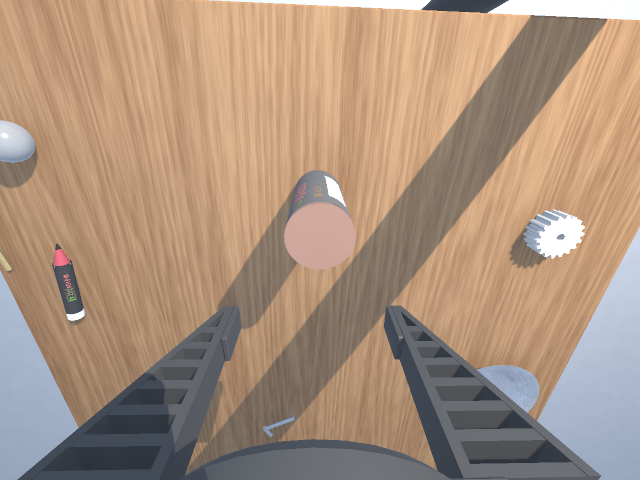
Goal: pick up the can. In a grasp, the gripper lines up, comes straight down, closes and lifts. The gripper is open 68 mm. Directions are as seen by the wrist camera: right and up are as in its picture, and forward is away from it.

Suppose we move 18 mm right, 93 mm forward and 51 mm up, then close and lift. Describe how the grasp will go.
A finger hits the can on the way in.

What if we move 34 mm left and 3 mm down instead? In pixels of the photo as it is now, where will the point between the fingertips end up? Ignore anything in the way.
(240, 323)

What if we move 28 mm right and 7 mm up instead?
(372, 301)

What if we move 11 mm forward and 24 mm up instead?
(313, 264)

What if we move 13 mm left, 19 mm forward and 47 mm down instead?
(290, 393)
